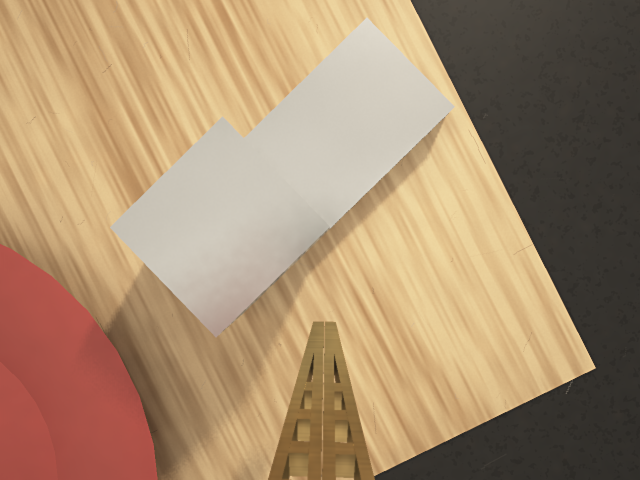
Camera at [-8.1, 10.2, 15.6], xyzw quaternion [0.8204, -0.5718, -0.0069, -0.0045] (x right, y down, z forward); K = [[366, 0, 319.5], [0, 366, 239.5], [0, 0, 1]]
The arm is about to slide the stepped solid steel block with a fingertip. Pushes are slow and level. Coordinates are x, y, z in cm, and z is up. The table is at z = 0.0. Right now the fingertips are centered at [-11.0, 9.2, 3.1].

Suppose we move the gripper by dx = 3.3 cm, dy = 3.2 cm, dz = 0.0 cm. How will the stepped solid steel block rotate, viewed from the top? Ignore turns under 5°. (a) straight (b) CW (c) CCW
a
